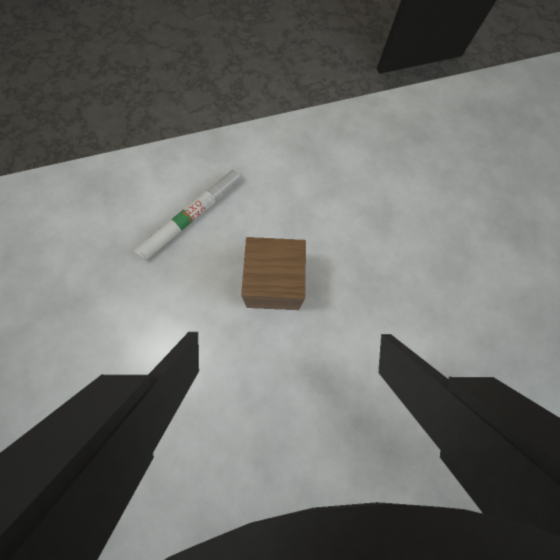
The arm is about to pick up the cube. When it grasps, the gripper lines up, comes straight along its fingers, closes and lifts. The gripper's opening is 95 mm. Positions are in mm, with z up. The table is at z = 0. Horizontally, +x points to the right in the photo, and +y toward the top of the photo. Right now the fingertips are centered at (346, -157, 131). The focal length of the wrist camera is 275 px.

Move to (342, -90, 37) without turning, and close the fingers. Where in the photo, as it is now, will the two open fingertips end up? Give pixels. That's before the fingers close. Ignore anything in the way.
(226, 280) and (329, 282)

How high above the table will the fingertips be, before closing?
37 mm

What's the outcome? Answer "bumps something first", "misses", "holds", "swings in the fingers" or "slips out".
holds

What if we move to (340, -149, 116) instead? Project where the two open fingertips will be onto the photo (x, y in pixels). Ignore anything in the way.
(196, 338) and (358, 340)

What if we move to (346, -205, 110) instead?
(201, 444) and (374, 444)
